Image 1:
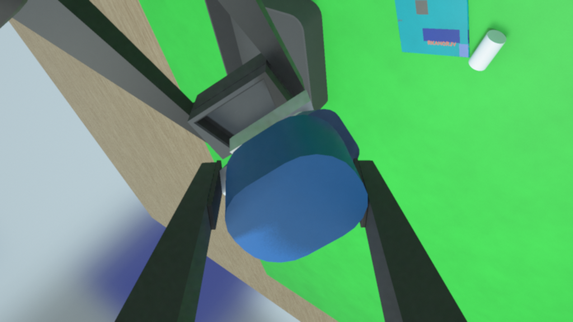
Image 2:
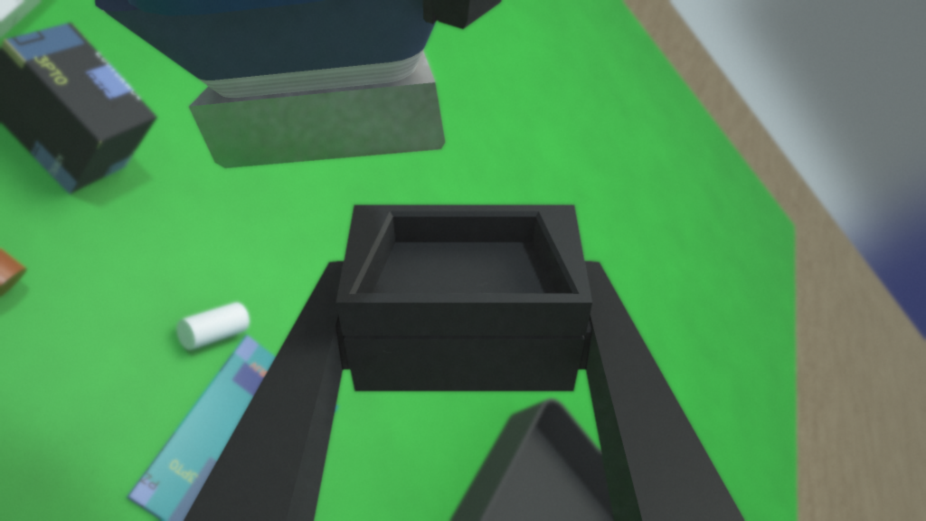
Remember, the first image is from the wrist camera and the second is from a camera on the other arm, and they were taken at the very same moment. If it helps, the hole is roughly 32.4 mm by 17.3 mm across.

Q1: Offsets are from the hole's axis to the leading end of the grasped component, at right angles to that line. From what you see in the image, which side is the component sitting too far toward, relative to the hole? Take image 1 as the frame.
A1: The right
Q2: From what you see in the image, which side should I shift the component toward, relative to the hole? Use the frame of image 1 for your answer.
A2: The left
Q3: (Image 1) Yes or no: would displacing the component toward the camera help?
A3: No
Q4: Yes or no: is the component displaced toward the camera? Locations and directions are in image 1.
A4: Yes
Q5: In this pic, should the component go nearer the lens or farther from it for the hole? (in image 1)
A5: Farther
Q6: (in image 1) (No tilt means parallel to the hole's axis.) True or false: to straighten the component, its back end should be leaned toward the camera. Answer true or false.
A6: false
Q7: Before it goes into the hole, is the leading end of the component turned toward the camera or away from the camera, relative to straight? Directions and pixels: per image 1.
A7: away
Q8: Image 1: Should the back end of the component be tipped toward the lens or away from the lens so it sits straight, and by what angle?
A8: Away from the lens, 4°
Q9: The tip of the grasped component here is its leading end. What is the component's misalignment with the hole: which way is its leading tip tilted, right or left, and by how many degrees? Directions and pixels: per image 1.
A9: Left, 6 degrees
